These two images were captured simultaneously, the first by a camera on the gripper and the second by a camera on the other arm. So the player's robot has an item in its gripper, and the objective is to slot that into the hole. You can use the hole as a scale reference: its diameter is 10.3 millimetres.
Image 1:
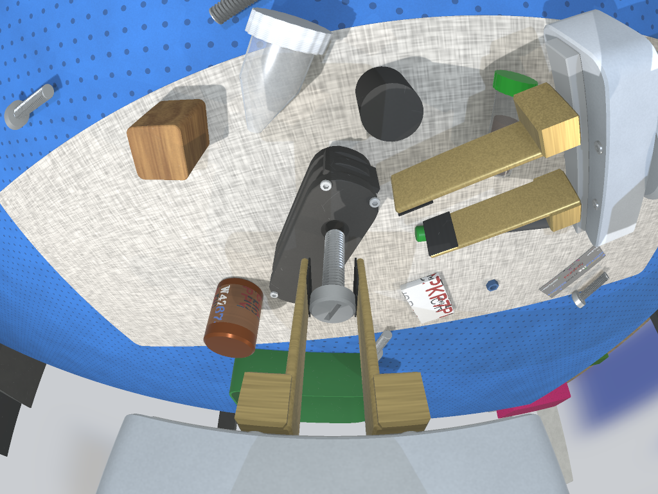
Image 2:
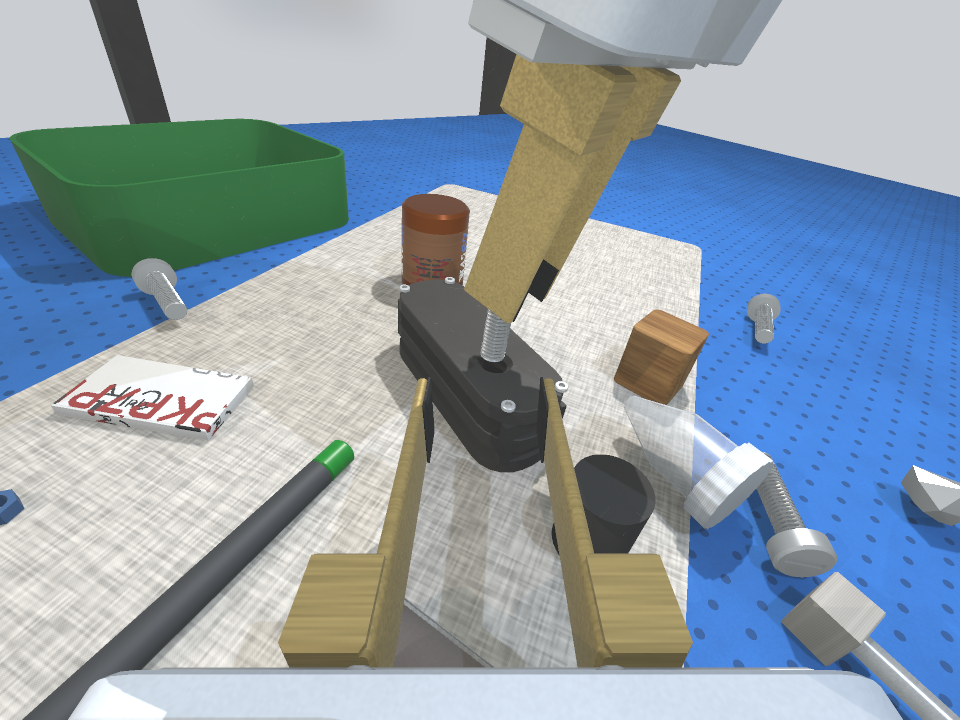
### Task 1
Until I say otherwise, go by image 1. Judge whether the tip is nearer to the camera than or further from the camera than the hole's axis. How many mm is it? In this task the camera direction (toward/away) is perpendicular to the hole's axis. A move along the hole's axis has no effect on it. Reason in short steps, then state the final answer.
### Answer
Image 1: tip at (334, 236), hole at (335, 230)
Image 2: tip at (492, 355), hole at (495, 361)
Let g be the gap along the axis, d the offset away from image 1's camera, and s the offset to the right in image 1
s ≈ 0.0 mm
In image 1 it looks 2.9 mm out along the axis: 0.67 g + 0.74 d = 2.9
In image 2 it looks -1.6 mm across the axis (right is positive): -0.88 d - 0.47 s = -1.6
Solving: g = 2.3 mm, d = 1.8 mm
Answer: 1.8 mm further

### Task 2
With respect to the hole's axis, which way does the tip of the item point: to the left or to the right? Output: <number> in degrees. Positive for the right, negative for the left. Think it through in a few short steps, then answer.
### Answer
Tip at (334, 236)
30 mm back along its center line: (333, 282)
If it were straight, that would be at (335, 283)
The difference has a component of 2.0 px to the left
At about 2.28 px/mm, that's 2.0 / 2.28 = 0.9 mm
Its back end leans asin(0.9 / 30) = 2° that way, so its tip points to the right
Answer: +2
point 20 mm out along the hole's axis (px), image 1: (335, 259)
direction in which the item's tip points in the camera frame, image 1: [0.03, -0.70, 0.71]
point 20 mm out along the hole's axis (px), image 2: (502, 319)
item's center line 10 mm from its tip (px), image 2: (496, 334)
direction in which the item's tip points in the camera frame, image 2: [-0.14, 0.80, 0.59]
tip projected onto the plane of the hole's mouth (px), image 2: (491, 359)
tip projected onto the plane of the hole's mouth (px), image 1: (334, 232)

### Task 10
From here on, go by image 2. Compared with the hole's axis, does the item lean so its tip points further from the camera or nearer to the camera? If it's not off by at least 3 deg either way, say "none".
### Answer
none
